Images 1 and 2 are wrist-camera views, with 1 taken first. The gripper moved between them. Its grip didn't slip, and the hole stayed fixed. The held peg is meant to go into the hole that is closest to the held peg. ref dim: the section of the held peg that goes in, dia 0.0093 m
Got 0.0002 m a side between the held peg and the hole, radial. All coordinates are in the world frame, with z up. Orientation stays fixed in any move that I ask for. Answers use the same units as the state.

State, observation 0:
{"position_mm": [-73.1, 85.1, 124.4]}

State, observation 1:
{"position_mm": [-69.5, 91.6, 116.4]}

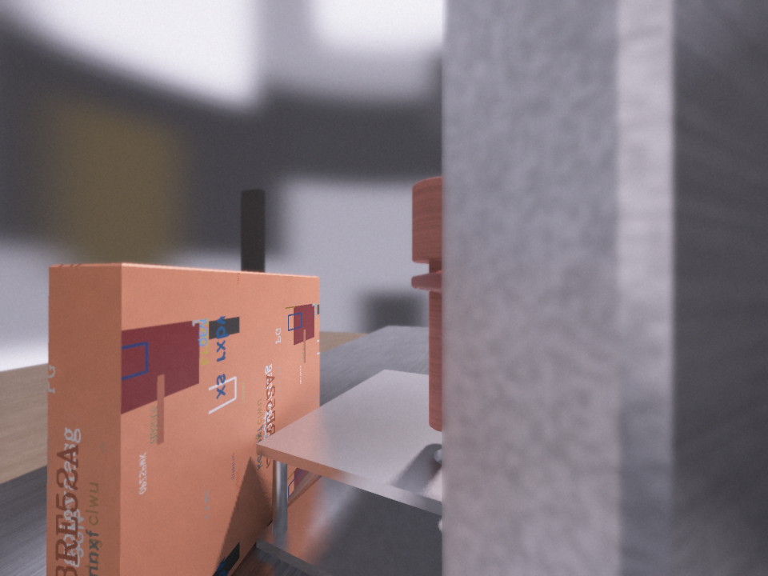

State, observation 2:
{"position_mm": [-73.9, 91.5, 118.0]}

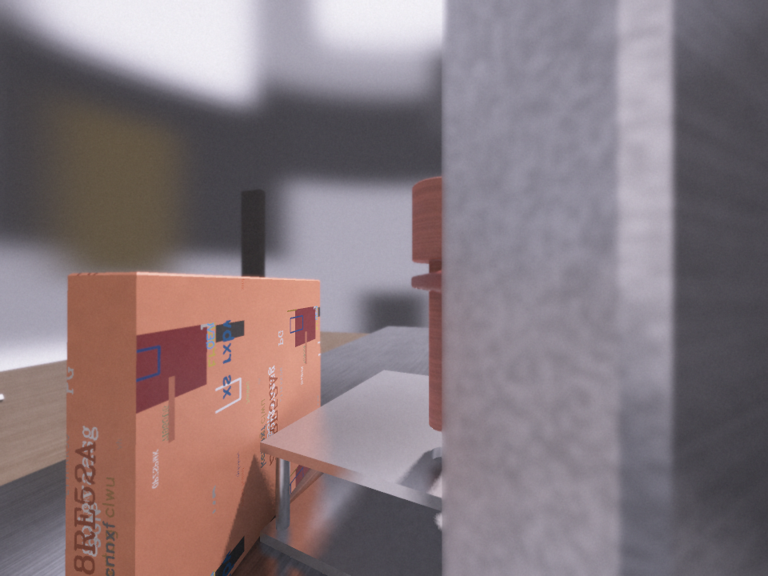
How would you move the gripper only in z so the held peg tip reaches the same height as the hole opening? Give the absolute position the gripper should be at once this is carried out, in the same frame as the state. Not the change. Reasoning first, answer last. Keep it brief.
Now at [-73.9, 91.5, 118.0]
Move by [0.0, 0.0, -8.1]
x: -73.9 + 0.0 = -73.9
y: 91.5 + 0.0 = 91.5
z: 118.0 - 8.1 = 109.9
Answer: [-73.9, 91.5, 109.9]

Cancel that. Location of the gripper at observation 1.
[-69.5, 91.6, 116.4]

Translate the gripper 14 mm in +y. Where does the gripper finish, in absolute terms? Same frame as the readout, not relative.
[-73.9, 105.5, 118.0]
